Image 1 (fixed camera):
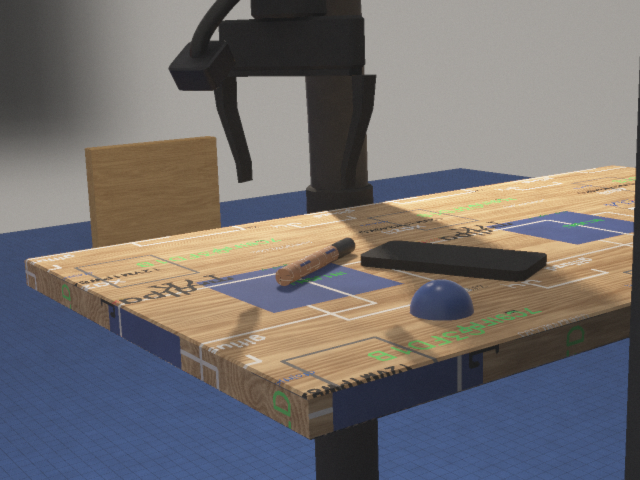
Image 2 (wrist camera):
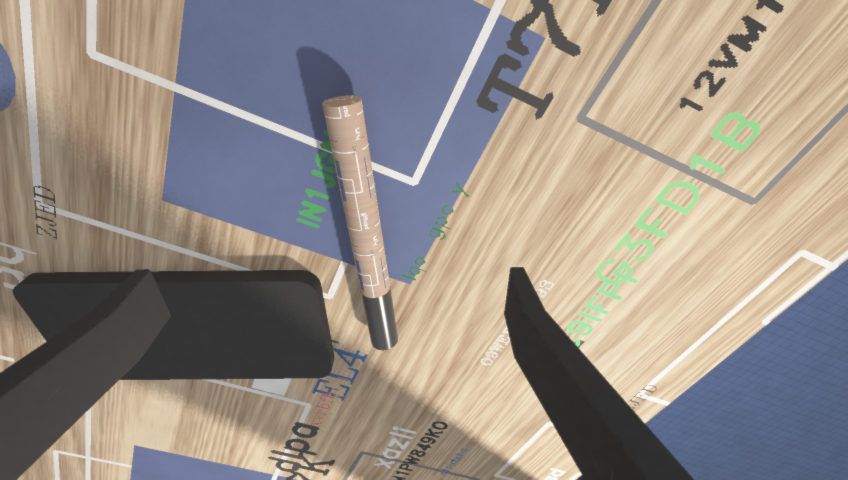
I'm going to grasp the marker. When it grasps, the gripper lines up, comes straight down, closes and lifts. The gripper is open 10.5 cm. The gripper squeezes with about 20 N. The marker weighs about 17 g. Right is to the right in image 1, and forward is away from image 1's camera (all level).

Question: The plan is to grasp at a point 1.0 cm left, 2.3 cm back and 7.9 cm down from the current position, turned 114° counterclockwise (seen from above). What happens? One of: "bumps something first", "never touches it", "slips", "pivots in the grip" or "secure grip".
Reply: slips
